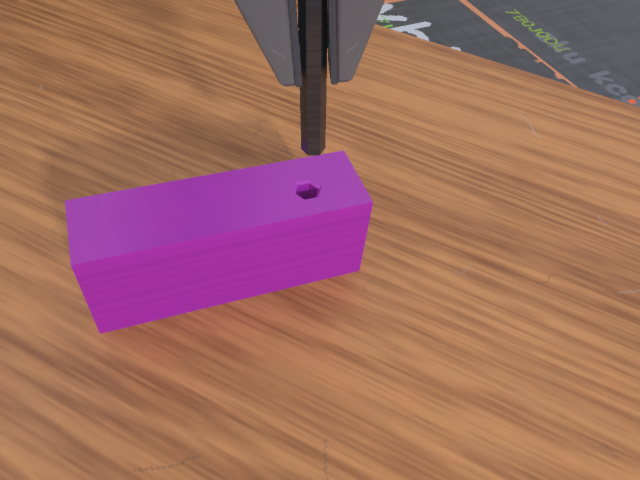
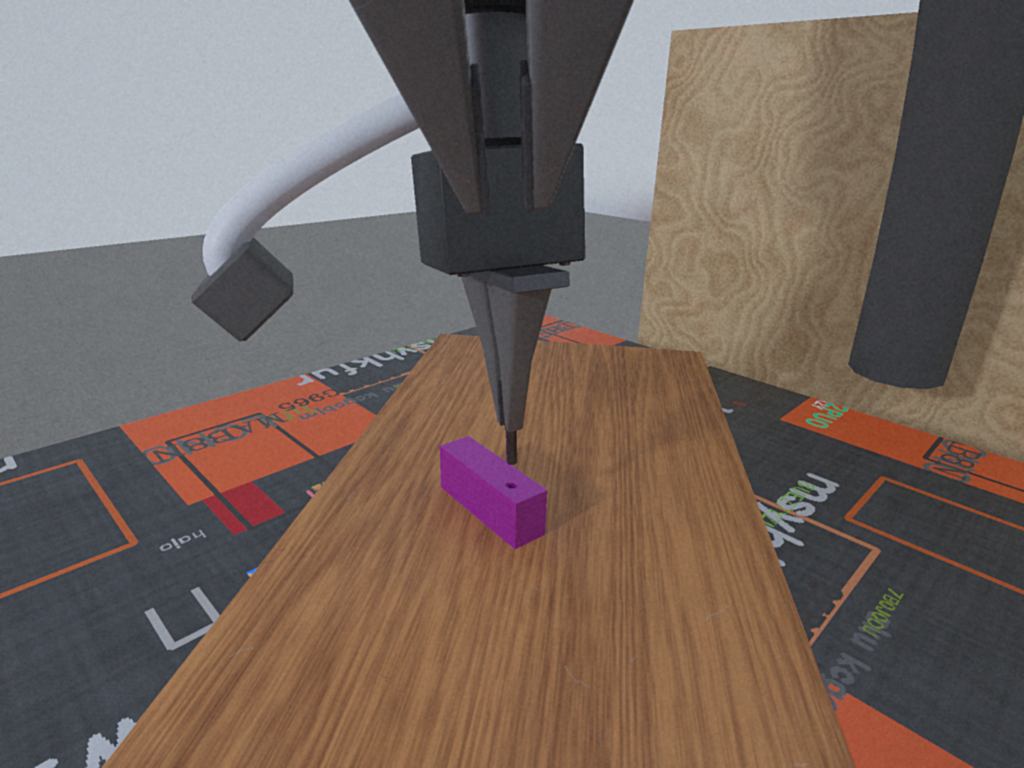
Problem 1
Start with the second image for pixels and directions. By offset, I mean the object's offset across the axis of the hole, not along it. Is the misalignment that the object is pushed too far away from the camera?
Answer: No
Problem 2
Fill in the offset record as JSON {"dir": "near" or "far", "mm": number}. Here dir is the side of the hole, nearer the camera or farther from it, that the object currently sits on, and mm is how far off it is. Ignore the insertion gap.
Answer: {"dir": "near", "mm": 0.8}
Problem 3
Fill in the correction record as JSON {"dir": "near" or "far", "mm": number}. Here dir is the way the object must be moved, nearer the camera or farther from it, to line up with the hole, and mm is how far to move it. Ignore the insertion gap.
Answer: {"dir": "far", "mm": 0.8}
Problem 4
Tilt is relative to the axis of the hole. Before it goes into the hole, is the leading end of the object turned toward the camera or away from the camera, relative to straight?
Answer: toward
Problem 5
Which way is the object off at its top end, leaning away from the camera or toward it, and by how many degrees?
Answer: Away from the camera, 3°
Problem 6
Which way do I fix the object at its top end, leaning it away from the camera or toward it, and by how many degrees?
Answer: Toward the camera, 3°
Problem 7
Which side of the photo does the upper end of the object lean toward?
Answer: The left.
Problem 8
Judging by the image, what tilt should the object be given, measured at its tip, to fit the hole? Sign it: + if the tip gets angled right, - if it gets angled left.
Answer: -3°
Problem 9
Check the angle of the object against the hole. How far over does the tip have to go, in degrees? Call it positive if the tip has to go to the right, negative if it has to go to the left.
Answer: -3°
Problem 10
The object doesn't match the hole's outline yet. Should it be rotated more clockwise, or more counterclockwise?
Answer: It should be rotated more counterclockwise.
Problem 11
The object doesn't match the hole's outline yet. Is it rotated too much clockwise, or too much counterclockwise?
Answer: It's rotated too much clockwise.
